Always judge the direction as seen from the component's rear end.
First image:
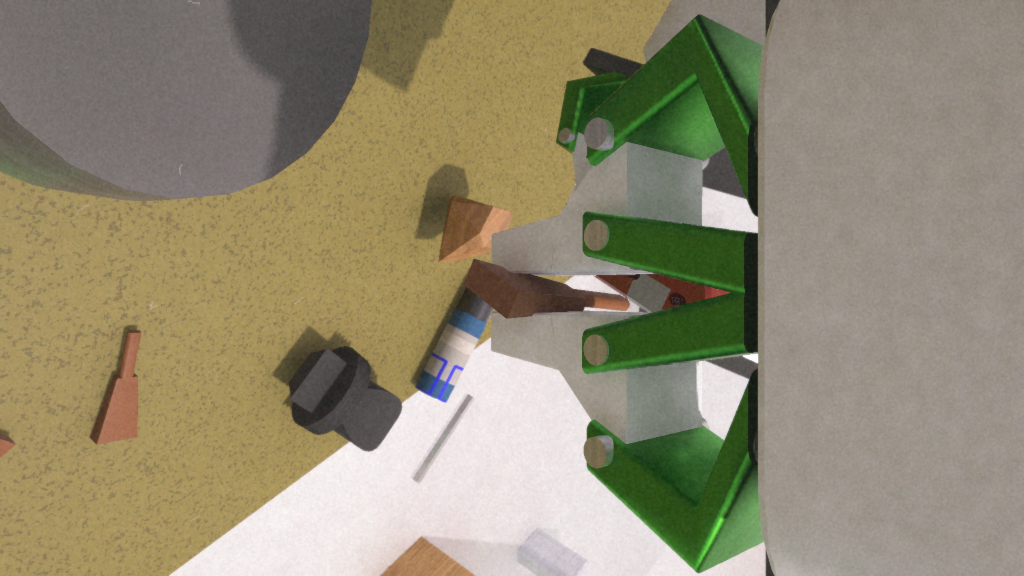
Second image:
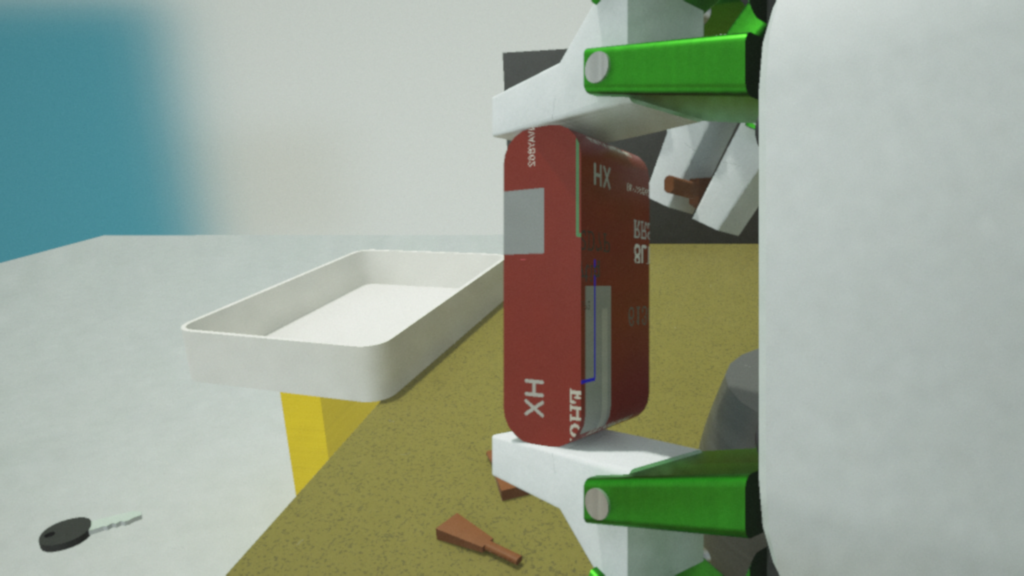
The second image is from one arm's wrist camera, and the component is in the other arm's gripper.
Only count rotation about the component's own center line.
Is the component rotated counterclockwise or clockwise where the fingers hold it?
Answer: Clockwise
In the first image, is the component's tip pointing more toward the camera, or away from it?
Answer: Away
